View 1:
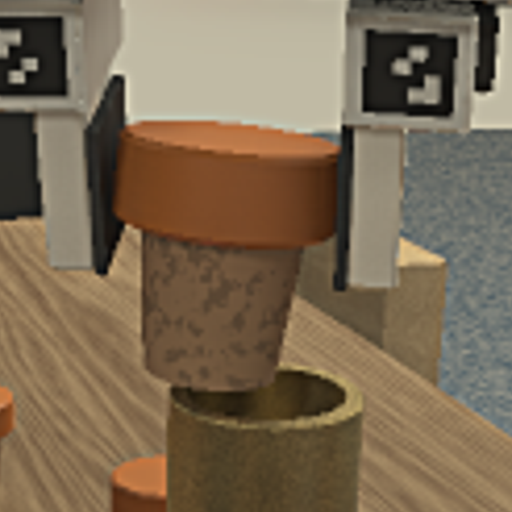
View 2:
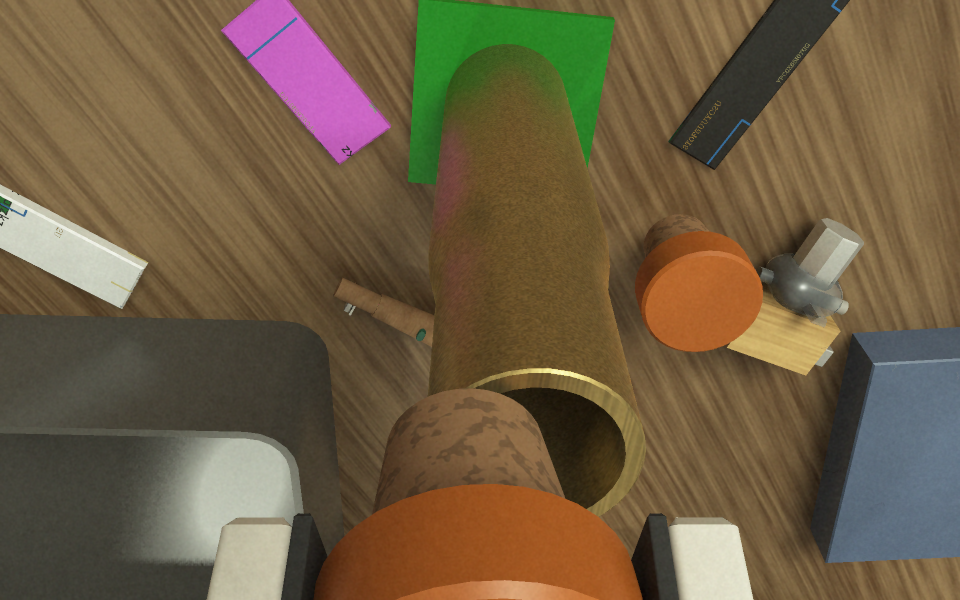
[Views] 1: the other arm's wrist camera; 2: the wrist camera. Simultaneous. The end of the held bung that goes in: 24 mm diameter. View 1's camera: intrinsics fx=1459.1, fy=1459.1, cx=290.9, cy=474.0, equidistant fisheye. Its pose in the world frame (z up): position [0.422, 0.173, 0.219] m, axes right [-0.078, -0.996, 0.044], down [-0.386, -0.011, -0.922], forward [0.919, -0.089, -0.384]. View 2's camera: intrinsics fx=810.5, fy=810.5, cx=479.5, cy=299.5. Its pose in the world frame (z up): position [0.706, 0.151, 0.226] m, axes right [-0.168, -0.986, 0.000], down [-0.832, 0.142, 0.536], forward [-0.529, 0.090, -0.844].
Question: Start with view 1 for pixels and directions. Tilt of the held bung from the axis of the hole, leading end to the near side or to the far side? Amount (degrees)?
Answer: Near side, 1 degree
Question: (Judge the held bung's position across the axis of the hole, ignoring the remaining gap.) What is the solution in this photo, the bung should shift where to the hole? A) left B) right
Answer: B
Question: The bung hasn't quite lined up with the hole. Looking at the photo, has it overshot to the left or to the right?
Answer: It has overshot to the left.
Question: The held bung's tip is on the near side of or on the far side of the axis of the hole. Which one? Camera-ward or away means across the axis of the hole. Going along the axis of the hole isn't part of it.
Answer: Far side
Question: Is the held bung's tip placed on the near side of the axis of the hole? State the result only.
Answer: No
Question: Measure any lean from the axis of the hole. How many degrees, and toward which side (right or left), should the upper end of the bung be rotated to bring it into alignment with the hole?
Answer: 4° to the left
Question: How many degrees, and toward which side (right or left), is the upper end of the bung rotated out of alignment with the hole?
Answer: 4° to the right
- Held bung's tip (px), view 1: [209, 369]
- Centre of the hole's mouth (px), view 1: [266, 392]
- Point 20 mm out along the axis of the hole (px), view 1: [271, 264]
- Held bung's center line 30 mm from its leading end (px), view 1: [229, 177]
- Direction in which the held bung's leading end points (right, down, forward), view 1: [-0.11, 0.93, 0.36]
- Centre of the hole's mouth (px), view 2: [534, 459]
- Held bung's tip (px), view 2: [464, 451]
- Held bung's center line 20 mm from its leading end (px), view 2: [474, 574]
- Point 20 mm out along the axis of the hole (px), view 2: [544, 583]
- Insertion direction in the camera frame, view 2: [0.00, -0.54, 0.84]
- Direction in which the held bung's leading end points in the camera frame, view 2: [-0.07, -0.51, 0.86]
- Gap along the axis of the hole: 2 mm
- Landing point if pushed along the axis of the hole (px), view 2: [465, 441]
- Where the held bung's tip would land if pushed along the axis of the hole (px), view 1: [208, 381]
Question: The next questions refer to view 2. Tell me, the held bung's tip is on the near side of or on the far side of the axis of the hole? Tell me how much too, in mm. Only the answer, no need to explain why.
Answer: Near side, 3 mm
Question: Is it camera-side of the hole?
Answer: Yes.
